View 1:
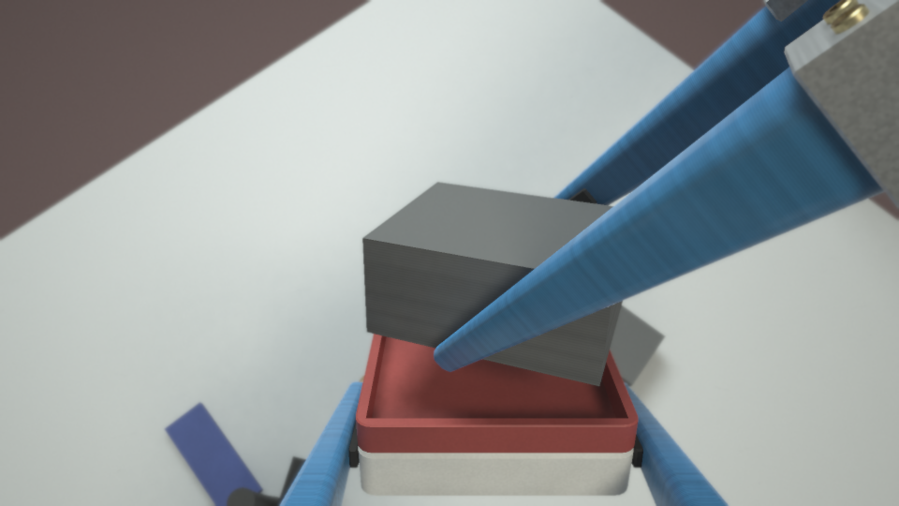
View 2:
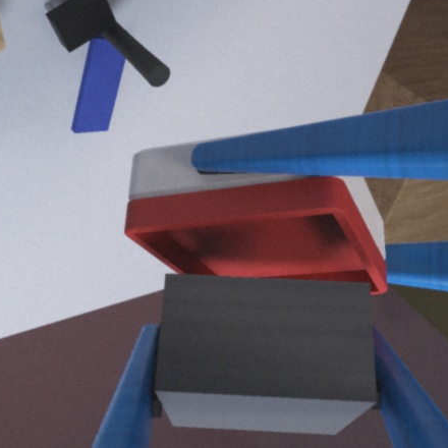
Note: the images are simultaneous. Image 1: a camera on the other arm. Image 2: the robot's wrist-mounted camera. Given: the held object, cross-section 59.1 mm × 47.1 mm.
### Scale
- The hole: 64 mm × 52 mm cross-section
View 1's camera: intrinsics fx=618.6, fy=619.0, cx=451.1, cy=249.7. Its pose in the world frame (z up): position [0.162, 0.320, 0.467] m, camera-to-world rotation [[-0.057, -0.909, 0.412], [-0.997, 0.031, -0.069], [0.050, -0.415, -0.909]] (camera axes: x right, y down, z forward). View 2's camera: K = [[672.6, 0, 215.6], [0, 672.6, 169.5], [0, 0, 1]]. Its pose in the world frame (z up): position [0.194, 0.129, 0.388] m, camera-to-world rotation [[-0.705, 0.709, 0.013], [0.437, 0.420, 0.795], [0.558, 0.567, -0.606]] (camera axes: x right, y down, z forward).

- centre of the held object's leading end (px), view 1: (503, 312)
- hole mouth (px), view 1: (491, 357)
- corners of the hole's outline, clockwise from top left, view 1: (386, 311), (586, 311), (628, 418), (365, 418)
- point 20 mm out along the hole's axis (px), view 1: (492, 295)
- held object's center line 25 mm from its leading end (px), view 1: (508, 227)
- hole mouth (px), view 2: (267, 265)
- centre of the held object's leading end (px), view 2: (260, 312)
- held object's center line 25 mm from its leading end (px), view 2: (258, 410)
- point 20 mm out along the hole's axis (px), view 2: (265, 336)
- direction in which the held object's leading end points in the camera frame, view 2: [0.05, -0.89, 0.46]
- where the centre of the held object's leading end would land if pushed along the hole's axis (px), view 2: (261, 261)
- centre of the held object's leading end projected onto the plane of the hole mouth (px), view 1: (502, 356)
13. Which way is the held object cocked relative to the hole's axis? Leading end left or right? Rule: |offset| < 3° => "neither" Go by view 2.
neither
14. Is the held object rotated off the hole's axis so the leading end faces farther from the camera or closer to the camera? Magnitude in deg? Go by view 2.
farther, 1°
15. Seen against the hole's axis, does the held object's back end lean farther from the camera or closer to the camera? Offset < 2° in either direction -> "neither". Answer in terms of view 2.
neither
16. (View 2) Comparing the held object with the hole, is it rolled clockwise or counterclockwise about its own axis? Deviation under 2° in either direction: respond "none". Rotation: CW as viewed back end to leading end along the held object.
clockwise
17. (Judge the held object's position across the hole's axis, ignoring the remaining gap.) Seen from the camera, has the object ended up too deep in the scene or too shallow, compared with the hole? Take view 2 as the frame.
Too shallow
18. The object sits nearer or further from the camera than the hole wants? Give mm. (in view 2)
Nearer, 2.8 mm.
